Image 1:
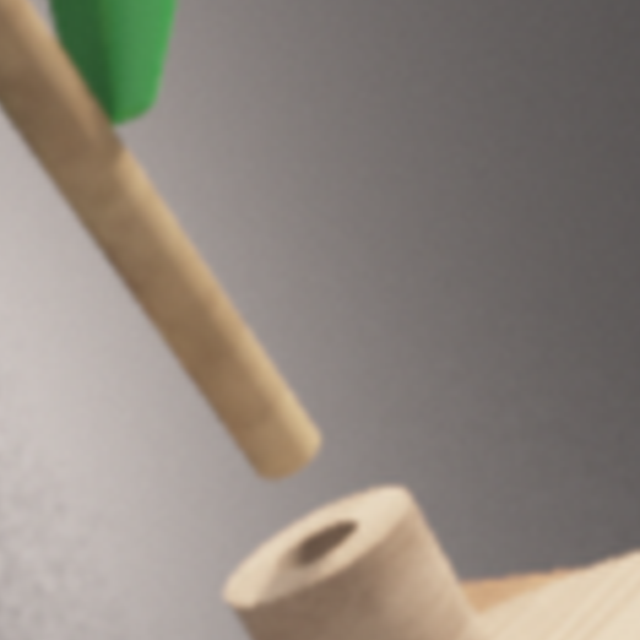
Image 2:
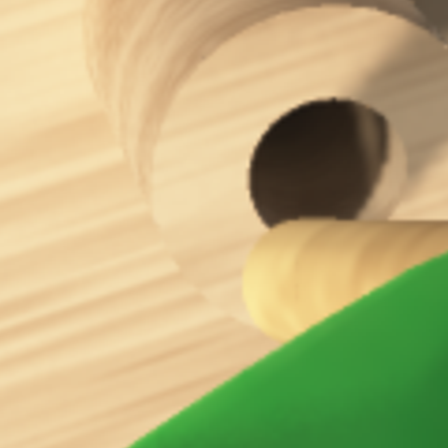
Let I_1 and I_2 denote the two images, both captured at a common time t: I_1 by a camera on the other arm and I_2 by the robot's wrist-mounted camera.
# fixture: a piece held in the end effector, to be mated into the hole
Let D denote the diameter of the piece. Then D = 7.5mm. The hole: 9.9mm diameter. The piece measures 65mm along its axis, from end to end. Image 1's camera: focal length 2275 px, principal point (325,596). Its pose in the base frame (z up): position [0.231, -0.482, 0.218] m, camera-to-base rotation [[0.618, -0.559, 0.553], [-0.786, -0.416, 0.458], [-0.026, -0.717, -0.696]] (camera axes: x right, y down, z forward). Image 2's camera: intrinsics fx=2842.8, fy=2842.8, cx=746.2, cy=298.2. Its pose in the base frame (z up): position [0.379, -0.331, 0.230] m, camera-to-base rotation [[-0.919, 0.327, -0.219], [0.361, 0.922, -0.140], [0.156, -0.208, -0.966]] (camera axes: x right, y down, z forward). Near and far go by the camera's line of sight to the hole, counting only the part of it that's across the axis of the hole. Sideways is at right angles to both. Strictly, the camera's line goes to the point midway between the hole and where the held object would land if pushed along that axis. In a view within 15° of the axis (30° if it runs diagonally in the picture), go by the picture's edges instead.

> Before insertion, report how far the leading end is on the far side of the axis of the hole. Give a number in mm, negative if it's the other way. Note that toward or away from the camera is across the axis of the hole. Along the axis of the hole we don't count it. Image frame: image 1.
4.4

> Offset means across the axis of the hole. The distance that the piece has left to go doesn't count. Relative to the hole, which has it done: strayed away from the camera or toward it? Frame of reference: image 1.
away

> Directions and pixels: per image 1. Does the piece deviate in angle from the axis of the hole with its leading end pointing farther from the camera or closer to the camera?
farther

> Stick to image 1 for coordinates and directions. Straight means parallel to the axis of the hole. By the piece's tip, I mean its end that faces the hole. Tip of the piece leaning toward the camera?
No

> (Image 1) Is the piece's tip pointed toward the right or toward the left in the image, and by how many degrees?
Toward the right, 4°

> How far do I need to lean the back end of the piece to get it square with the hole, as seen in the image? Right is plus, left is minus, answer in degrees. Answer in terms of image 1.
4°
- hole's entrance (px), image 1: (316,545)
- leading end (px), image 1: (286,453)
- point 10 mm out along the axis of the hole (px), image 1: (269,463)
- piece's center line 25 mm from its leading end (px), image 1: (167,278)
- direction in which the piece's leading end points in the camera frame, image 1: [0.45, 0.63, 0.63]
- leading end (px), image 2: (303,283)
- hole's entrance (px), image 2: (328,174)
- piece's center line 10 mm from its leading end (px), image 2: (370,287)
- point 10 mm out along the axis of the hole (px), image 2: (364,230)
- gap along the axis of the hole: 9.0 mm
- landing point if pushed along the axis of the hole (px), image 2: (274,230)
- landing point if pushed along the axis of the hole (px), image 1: (327,525)

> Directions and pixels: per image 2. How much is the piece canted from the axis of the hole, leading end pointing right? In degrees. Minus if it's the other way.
-19

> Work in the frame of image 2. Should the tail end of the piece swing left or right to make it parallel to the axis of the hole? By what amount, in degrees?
19° left

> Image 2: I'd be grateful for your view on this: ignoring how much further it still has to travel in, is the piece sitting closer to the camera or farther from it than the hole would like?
farther
